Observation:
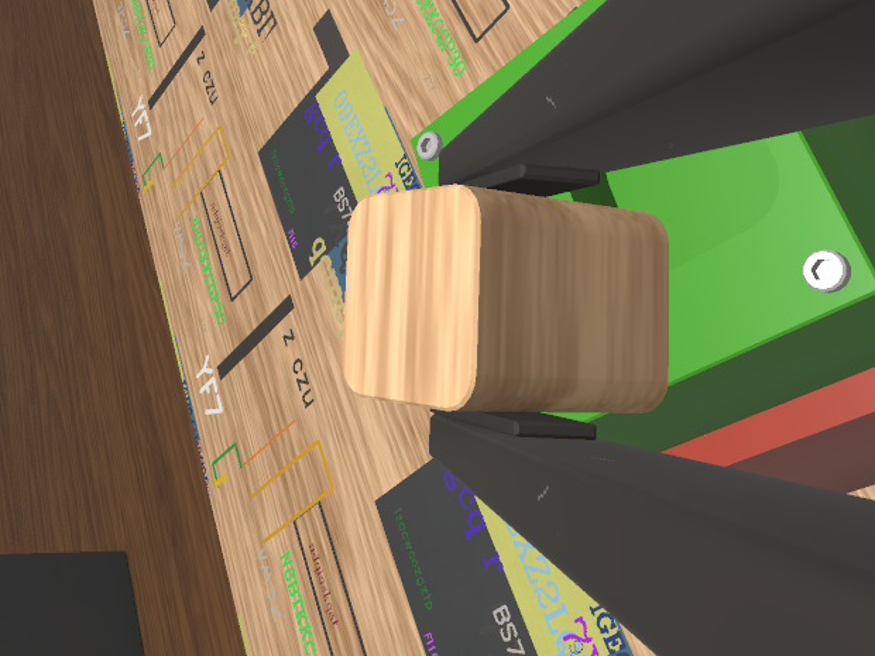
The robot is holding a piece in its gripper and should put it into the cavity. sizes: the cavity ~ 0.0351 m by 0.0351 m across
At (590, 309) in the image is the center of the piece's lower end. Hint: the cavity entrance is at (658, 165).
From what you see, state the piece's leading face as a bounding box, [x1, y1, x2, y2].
[522, 212, 668, 413]

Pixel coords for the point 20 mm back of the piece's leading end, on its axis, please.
(493, 302)

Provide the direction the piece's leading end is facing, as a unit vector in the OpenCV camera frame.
[0.87, 0.12, 0.48]

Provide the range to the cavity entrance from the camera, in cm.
18.7 cm

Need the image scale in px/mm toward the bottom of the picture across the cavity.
5.9

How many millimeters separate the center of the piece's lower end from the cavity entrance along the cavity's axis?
17 mm

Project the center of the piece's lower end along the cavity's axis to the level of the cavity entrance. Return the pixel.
(655, 320)

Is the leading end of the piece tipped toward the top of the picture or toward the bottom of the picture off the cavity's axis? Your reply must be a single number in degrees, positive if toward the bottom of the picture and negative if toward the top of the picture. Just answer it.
-4

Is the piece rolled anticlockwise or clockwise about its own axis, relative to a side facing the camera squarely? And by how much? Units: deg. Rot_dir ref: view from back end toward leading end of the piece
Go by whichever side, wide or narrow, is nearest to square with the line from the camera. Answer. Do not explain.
2° anticlockwise

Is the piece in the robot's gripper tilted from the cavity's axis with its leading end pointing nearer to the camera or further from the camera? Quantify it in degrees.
5° nearer

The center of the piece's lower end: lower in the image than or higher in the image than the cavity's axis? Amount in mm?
25 mm lower

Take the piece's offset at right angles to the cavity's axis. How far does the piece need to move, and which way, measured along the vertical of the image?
25 mm toward the top

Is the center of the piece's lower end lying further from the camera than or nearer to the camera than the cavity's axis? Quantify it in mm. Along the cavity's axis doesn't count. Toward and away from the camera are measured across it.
7 mm nearer

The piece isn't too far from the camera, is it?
No, it isn't.

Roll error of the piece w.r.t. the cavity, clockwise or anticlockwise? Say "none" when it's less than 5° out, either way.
clockwise
